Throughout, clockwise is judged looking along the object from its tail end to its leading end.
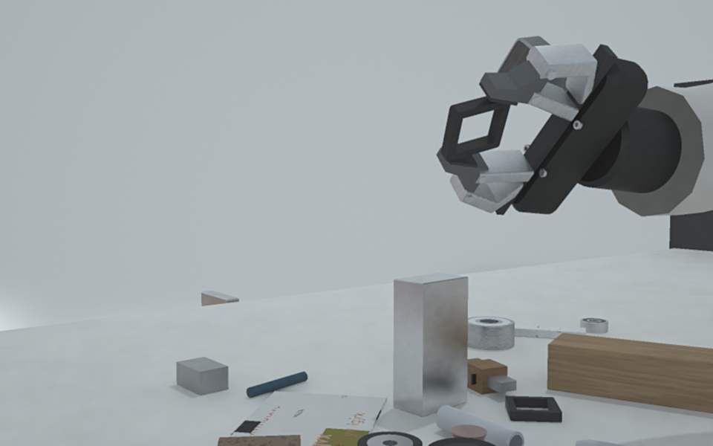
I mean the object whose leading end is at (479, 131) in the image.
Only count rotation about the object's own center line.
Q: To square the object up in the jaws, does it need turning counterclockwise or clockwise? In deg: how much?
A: Counterclockwise, 19°

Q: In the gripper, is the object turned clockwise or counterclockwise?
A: Clockwise
